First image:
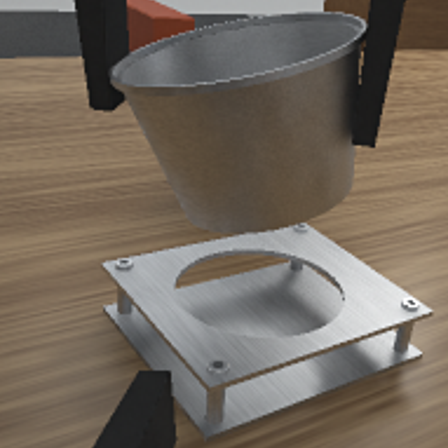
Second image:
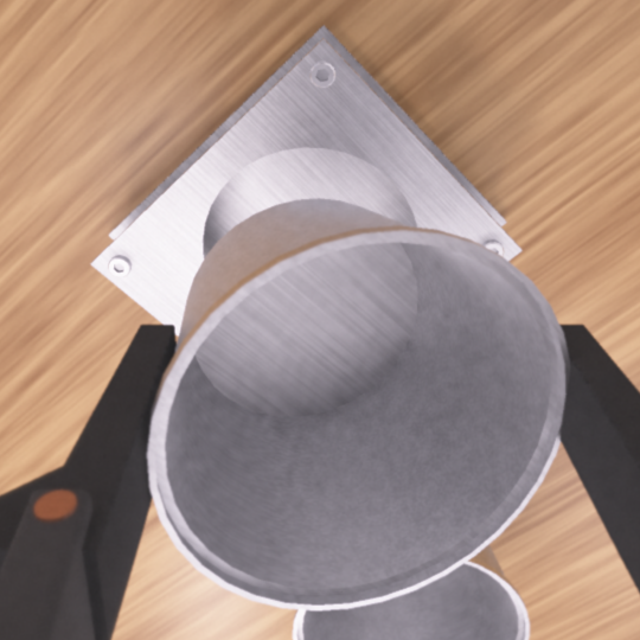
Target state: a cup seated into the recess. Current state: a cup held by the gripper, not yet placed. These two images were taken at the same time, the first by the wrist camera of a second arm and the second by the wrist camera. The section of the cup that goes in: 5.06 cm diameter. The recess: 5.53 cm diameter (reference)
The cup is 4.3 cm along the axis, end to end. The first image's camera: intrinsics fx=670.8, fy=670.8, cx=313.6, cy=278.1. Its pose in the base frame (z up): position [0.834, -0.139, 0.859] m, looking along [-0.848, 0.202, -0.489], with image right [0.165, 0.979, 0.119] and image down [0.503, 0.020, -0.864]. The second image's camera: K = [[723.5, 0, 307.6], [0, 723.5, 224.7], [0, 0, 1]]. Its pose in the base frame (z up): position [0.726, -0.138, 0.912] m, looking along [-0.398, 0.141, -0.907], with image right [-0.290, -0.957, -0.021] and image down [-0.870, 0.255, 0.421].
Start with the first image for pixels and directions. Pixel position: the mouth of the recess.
(260, 289)
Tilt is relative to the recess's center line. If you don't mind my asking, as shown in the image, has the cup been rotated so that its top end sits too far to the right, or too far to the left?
Its top end sits 16° too far to the left.
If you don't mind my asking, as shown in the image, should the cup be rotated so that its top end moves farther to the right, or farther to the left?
Its top end should move 16° farther to the right.
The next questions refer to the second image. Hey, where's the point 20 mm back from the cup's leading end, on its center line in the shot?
(333, 362)
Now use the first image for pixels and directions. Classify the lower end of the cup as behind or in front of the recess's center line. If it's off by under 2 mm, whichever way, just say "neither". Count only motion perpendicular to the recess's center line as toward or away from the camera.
in front
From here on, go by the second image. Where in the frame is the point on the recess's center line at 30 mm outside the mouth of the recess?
(308, 313)
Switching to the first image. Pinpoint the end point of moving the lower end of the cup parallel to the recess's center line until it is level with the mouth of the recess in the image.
(259, 294)
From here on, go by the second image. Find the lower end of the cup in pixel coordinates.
(306, 314)
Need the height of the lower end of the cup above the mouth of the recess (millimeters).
35.6
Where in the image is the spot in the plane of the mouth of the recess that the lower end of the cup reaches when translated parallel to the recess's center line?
(310, 239)
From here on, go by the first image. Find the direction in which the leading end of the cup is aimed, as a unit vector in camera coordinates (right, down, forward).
[0.15, 0.84, 0.53]
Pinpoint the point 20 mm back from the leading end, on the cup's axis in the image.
(255, 127)
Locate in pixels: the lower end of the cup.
(268, 191)
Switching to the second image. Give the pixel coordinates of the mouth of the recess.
(310, 250)
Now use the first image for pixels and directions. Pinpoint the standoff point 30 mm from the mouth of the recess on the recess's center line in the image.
(268, 204)
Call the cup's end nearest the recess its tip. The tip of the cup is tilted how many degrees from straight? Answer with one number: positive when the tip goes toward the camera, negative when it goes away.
-2°
